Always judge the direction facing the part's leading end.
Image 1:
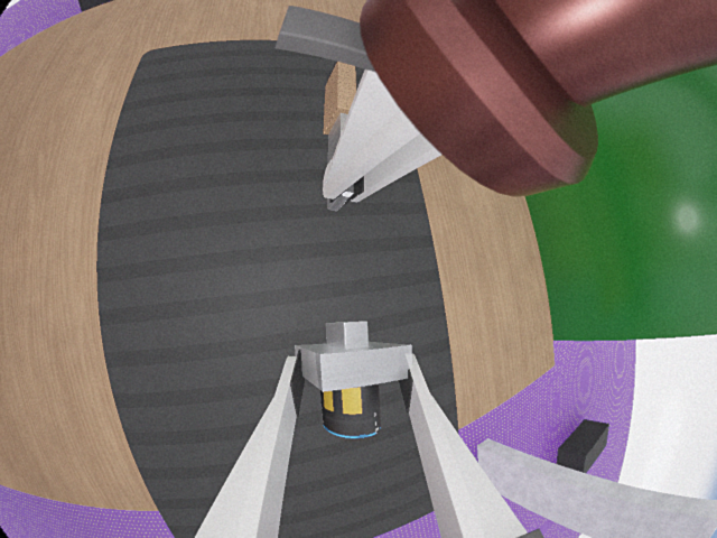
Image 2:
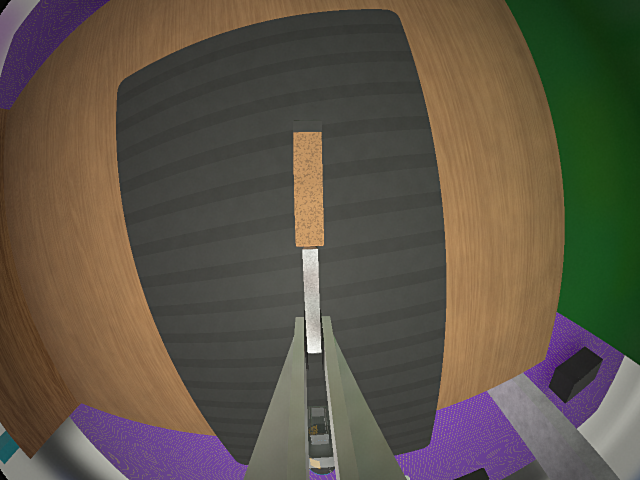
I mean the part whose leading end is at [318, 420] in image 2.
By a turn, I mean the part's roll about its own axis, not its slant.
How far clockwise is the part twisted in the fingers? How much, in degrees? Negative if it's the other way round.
-22.0
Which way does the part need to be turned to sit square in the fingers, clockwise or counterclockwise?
clockwise
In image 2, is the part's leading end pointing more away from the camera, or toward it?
toward
